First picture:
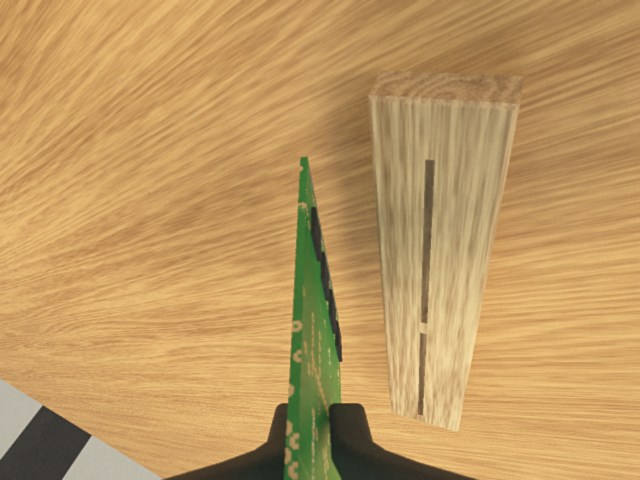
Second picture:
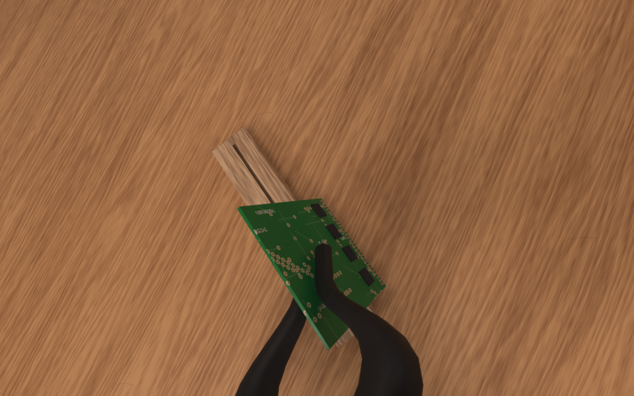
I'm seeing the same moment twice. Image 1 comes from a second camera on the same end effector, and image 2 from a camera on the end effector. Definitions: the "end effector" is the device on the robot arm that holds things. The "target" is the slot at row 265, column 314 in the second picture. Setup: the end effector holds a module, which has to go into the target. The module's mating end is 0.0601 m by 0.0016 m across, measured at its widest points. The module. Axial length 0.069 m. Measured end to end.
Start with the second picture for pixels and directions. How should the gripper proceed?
Swing the module's back end 17 degrees to the right and 12 degrees toward the top of the picture, pivoting on its leading end. Shift the module 22.2 mm to the left and 13.6 mm toward the bottom of the picture. Then guide it straight in.
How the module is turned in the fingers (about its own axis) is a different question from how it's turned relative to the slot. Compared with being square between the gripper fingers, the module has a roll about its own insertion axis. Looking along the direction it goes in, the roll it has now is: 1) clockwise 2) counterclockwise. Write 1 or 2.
2
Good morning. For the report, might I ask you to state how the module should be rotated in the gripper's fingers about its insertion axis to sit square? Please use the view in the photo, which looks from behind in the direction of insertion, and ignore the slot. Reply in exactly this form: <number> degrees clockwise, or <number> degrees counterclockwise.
8 degrees clockwise
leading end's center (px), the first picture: (322, 250)
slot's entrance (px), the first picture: (426, 256)
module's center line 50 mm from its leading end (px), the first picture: (323, 445)
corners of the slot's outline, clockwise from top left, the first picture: (425, 161), (434, 162), (427, 322), (420, 321)
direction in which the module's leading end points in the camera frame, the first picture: [0.00, -0.71, 0.70]
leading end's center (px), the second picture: (351, 240)
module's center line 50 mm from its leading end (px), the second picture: (306, 261)
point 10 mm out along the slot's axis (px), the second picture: (310, 265)
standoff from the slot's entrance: 5.7 mm
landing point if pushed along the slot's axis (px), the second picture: (352, 241)
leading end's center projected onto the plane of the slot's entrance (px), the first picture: (330, 235)
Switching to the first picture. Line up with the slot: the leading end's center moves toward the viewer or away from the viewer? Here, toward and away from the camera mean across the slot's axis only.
toward
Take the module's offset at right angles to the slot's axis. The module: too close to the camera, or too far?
Too far
